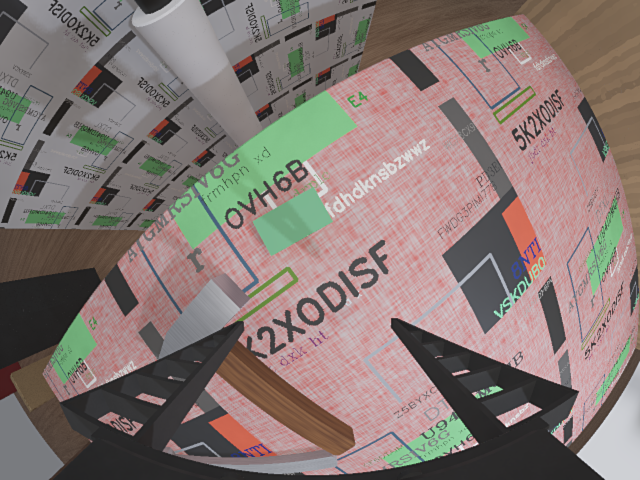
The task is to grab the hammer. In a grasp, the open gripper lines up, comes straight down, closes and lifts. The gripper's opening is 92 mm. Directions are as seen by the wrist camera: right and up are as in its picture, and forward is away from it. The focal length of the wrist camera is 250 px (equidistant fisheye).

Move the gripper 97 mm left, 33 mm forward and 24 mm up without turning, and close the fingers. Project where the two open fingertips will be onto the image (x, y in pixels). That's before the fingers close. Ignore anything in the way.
(150, 274) and (249, 277)

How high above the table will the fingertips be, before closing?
12 mm

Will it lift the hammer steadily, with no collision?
No
